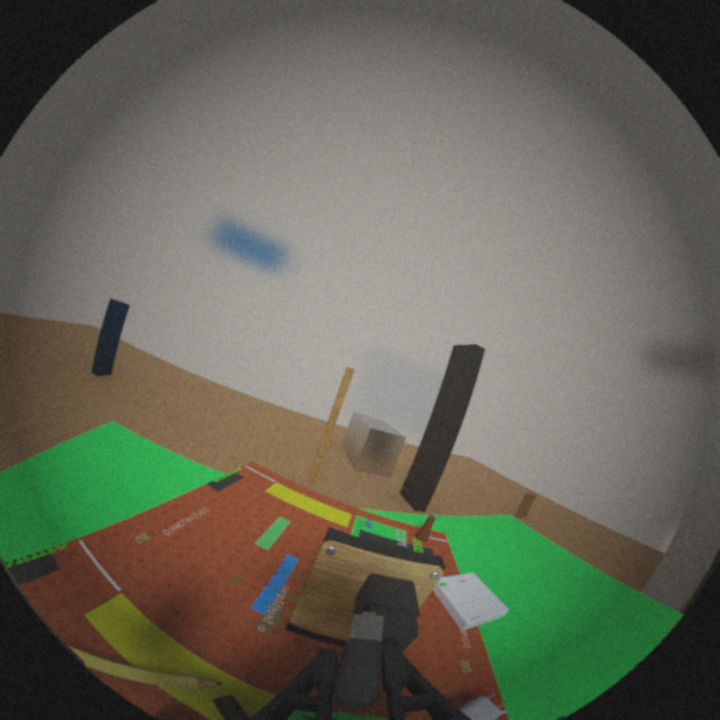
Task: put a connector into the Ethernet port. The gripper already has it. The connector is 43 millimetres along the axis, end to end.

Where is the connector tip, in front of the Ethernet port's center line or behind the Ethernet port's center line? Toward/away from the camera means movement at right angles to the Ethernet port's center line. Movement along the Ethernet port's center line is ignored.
In front

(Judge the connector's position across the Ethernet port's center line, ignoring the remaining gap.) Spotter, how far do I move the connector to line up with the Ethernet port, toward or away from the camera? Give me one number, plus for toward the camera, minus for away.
-34.9 mm

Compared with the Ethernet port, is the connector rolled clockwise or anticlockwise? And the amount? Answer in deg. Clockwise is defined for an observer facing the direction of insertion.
Anticlockwise, 19.3 degrees

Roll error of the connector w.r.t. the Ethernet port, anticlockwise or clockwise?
Anticlockwise

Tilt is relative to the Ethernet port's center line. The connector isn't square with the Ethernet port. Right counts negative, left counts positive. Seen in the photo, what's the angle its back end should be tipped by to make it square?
-3.7°

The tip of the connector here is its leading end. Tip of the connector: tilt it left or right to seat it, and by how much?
Left by 3.7°

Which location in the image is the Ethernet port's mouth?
[385, 642]

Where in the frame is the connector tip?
[368, 619]

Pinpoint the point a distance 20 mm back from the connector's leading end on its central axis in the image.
[362, 655]

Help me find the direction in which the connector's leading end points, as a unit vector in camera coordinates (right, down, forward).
[0.13, 0.10, 0.99]

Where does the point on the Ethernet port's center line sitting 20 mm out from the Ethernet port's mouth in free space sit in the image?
[385, 672]

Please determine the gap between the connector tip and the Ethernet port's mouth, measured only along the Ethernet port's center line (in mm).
8.6 mm

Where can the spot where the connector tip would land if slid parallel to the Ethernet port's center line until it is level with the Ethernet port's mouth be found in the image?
[369, 605]

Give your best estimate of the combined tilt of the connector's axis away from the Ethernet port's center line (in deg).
3.8 degrees
